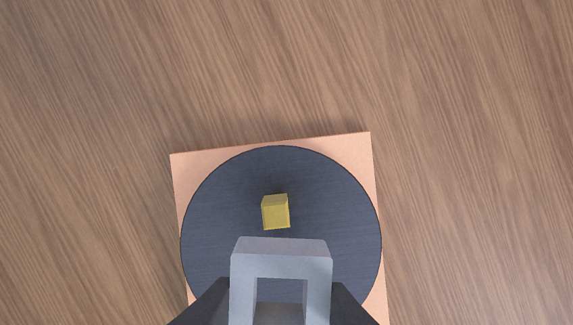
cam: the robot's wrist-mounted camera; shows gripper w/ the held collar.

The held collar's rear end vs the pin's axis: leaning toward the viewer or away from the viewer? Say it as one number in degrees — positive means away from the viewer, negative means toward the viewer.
2.2

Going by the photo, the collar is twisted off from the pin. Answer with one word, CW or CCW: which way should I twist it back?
CCW

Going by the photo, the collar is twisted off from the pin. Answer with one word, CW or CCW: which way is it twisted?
CW

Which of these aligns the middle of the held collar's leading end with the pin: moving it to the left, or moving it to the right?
Left

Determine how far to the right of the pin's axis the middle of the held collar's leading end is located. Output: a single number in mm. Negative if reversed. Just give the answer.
4.2

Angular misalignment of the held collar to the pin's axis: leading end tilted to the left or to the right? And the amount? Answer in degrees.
0.4° left

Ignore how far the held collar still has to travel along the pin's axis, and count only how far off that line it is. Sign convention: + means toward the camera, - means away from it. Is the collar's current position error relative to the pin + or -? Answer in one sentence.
The error is -.

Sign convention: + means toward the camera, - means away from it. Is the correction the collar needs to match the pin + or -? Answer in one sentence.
The correction is +.
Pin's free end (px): (275, 216)
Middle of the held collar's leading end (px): (280, 280)
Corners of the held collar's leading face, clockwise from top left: (238, 235), (326, 239), (321, 323), (235, 319)
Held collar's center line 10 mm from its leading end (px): (280, 292)
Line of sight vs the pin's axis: 12.9°
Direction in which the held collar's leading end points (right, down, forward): [0.00, -0.08, 1.00]
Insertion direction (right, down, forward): [0.01, -0.04, 1.00]

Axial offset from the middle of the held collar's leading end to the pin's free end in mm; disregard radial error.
Unclear when looking along the axis: roughly 12 to 29 mm. A side view would settle it.
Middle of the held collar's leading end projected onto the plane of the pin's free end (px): (280, 263)
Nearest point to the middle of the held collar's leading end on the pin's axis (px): (274, 226)
